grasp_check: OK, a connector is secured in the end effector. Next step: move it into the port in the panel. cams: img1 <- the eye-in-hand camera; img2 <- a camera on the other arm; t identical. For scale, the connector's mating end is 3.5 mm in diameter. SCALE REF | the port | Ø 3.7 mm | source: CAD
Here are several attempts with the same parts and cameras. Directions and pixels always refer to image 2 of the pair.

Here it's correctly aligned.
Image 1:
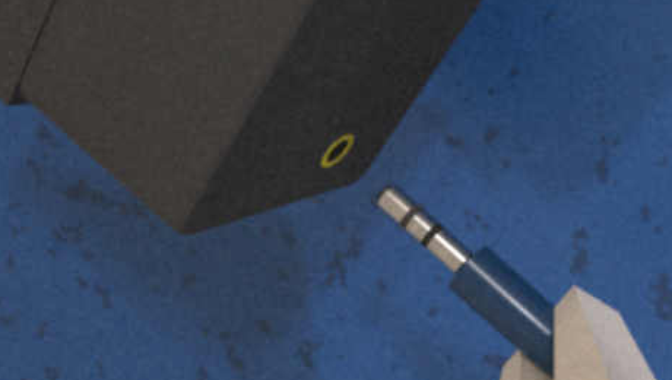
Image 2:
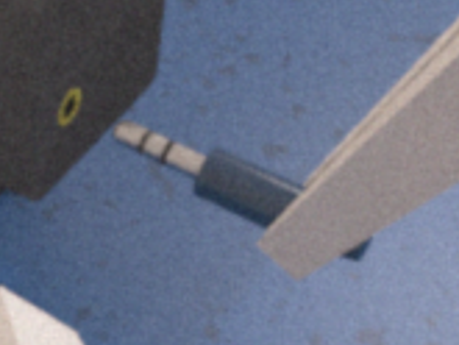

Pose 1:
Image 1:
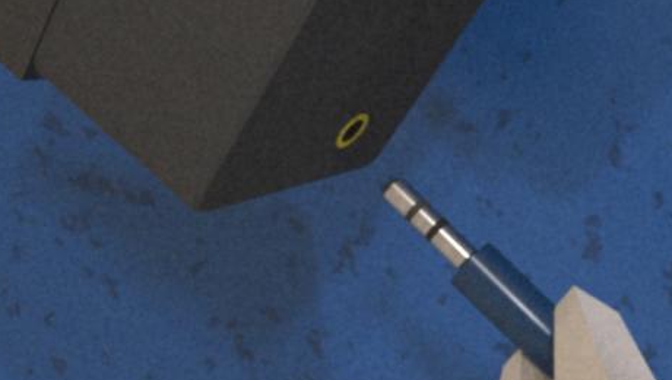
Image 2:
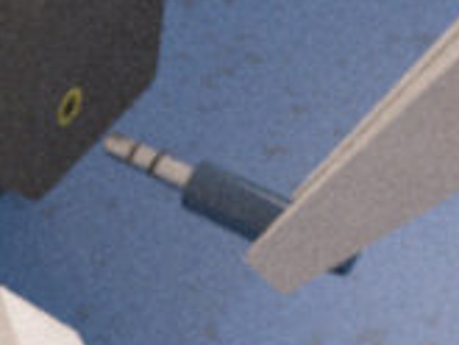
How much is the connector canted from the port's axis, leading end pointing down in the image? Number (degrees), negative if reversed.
-1

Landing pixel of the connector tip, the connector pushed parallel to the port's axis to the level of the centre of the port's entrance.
(60, 118)

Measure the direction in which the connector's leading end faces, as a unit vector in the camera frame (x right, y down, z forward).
[-0.81, -0.44, 0.37]

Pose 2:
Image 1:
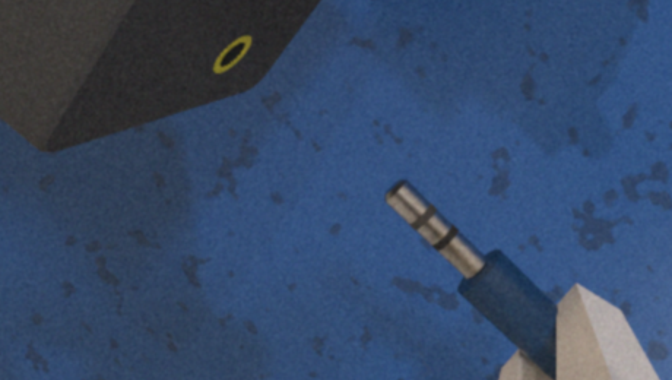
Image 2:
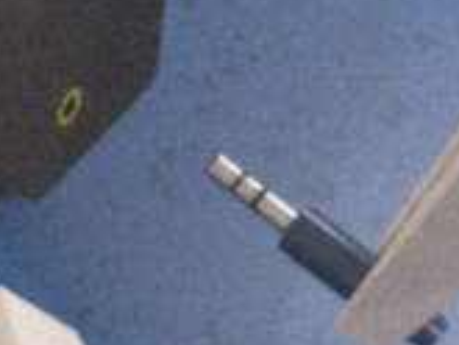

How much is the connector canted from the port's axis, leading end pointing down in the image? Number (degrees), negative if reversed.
-12

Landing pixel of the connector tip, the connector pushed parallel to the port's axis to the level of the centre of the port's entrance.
(75, 99)

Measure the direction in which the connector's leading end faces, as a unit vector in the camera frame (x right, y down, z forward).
[-0.74, -0.62, 0.26]

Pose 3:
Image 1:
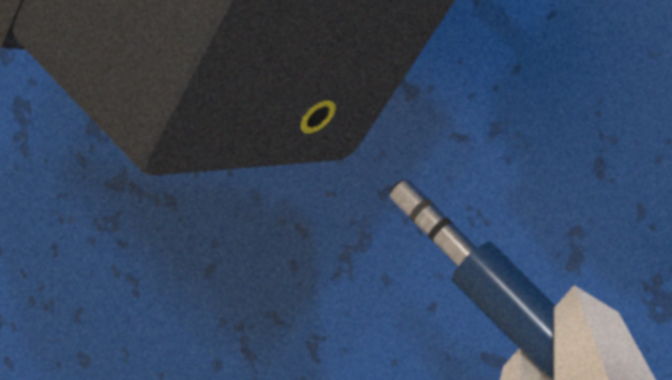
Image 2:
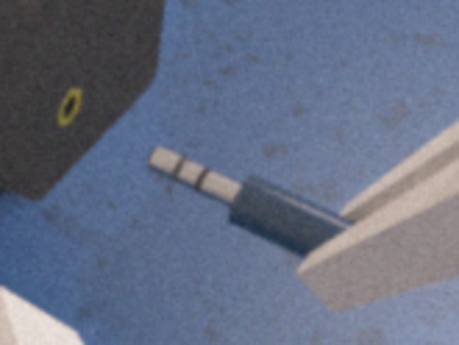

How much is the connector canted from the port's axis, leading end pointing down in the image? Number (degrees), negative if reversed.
0

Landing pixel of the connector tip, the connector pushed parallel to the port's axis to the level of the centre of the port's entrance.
(69, 117)

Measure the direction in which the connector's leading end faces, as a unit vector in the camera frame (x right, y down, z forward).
[-0.83, -0.44, 0.34]

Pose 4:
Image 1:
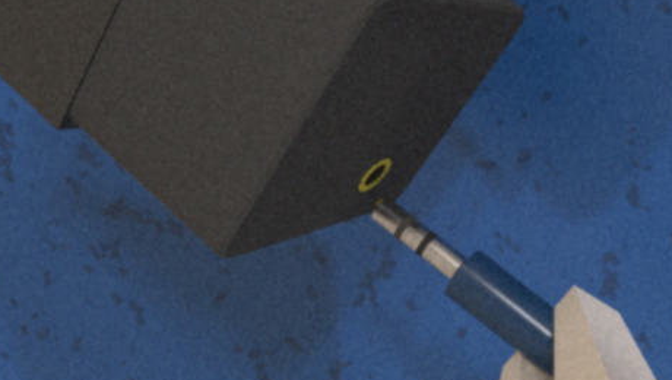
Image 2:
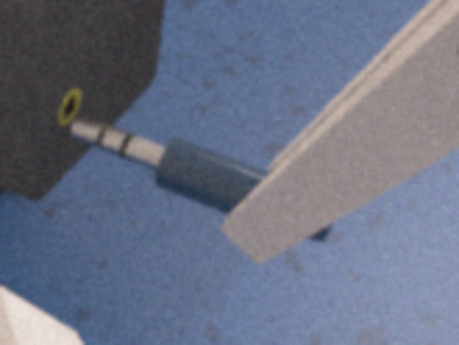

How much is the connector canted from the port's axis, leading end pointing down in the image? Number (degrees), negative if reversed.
+4

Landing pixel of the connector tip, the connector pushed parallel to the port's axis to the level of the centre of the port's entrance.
(57, 117)

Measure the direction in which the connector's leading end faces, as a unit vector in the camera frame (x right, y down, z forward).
[-0.88, -0.38, 0.28]

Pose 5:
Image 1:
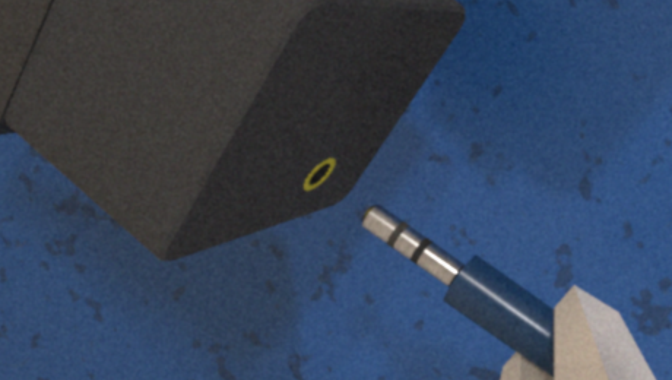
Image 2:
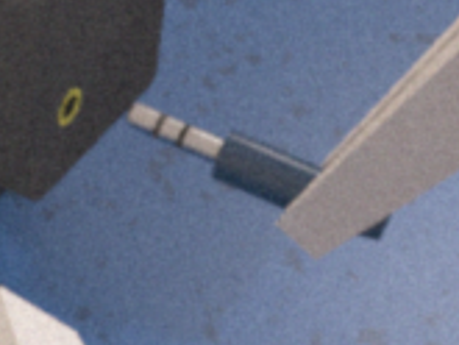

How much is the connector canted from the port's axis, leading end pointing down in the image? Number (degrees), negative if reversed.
+1

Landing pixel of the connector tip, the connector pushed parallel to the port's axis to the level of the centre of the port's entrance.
(76, 88)

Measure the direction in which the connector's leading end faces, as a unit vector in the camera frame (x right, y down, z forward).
[-0.88, -0.42, 0.23]
